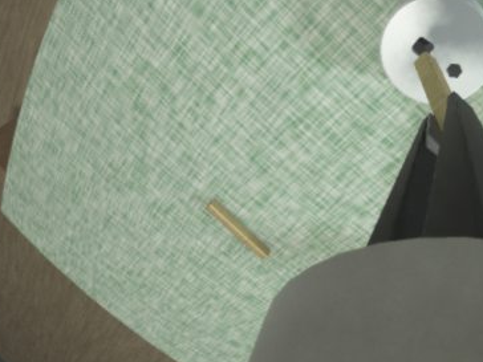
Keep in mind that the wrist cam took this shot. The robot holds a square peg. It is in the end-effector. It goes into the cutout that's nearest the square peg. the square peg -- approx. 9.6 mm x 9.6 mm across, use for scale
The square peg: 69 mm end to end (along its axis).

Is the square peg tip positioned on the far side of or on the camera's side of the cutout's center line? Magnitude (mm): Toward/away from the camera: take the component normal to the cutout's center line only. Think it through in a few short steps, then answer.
Tip at (425, 61), cutout at (422, 47)
Gap along the axis ≈ 33.5 mm
Pushed straight in, it lands at (427, 44)
Its miss has a component of 4.2 px towards the camera
Scale that way ≈ 1.63 px/mm
Offset = 4.2 / 1.63 = 2.6 mm
Answer: Camera's side, 2.6 mm
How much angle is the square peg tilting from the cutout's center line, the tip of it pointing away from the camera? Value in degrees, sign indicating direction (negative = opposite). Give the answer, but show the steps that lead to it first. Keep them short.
Tip at (425, 61)
30 mm back along its center line: (439, 93)
If it were straight, that would be at (423, 82)
The difference has a component of 10.6 px away from the camera
At about 2.03 px/mm, that's 10.6 / 2.03 = 5.2 mm
Its tail end leans asin(5.2 / 30) = 10° that way, so its tip points towards the camera
Answer: -10
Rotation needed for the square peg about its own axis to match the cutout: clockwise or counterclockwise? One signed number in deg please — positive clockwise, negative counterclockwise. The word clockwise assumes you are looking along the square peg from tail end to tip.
-7
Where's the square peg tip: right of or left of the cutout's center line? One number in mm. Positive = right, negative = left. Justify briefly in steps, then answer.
Tip at (425, 61), cutout at (422, 47)
Gap along the axis ≈ 33.5 mm
Pushed straight in, it lands at (427, 44)
Its miss has a component of 4.1 px right
Scale that way ≈ 1.7 px/mm
Offset = 4.1 / 1.7 = 2.4 mm
Answer: 2.4
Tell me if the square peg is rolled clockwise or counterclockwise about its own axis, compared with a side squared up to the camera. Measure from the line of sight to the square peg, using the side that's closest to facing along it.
Counterclockwise
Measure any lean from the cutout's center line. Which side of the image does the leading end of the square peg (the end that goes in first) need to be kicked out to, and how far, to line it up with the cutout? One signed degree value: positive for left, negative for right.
-15°
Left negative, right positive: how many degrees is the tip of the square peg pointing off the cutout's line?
-15°
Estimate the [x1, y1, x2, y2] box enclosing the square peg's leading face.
[412, 50, 437, 73]
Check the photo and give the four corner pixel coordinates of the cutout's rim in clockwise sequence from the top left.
(420, 35), (435, 46), (424, 60), (409, 49)
